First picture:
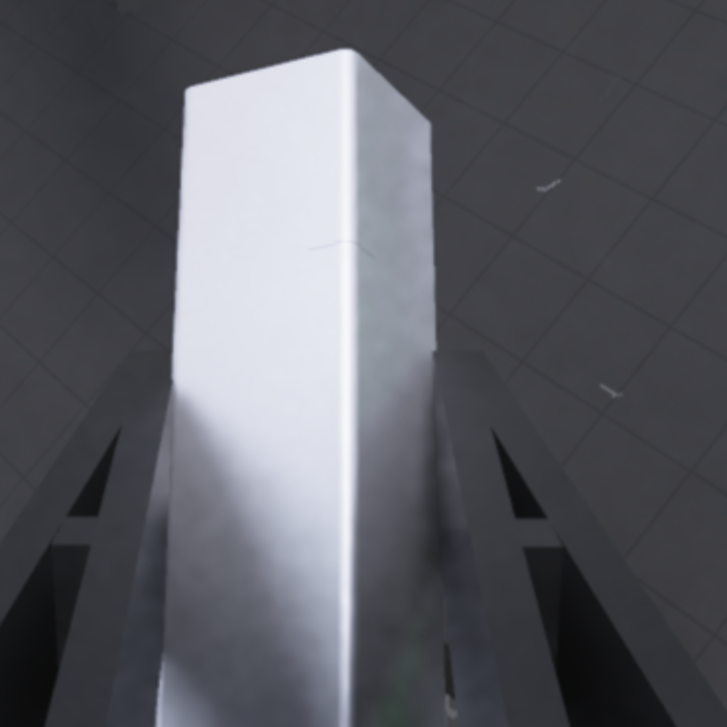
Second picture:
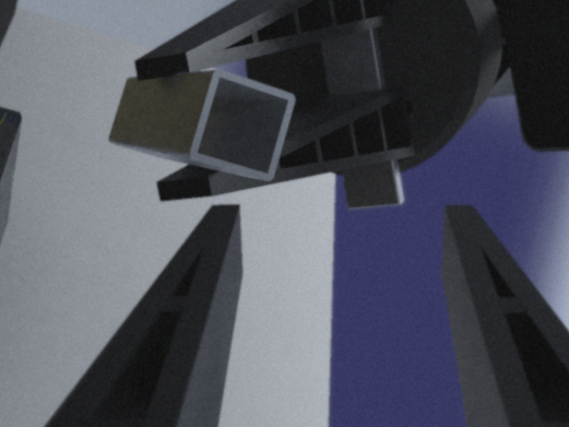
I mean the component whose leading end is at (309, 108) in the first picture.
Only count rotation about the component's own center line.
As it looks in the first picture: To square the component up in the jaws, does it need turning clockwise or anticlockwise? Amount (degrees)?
clockwise, 28°

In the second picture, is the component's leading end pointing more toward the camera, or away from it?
toward

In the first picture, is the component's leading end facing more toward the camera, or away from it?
away

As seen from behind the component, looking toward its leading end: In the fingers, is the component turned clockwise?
no

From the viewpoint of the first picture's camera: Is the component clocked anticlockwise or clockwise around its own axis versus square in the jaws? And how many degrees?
anticlockwise, 28°

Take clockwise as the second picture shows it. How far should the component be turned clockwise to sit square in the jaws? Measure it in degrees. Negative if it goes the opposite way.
-28
